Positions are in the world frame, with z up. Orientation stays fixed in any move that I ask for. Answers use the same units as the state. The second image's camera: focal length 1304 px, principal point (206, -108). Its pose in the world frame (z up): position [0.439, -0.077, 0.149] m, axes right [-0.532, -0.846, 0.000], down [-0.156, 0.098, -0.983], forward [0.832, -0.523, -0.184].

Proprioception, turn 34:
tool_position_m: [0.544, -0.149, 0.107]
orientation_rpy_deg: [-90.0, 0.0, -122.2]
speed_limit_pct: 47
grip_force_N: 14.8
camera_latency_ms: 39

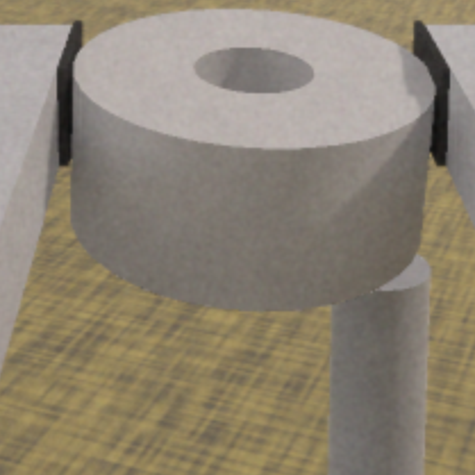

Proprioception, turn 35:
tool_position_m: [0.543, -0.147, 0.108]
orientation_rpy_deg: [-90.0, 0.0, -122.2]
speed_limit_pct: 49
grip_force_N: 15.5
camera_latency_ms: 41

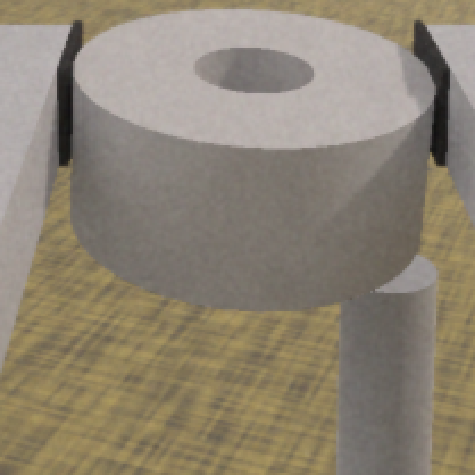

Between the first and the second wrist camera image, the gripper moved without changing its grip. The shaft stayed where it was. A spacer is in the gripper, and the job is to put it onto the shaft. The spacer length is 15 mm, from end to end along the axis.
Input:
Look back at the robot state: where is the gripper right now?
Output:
[0.543, -0.147, 0.108]
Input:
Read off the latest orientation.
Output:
[-90.0, 0.0, -122.2]
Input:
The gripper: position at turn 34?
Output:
[0.544, -0.149, 0.107]
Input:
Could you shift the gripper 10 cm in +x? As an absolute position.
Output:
[0.643, -0.147, 0.108]
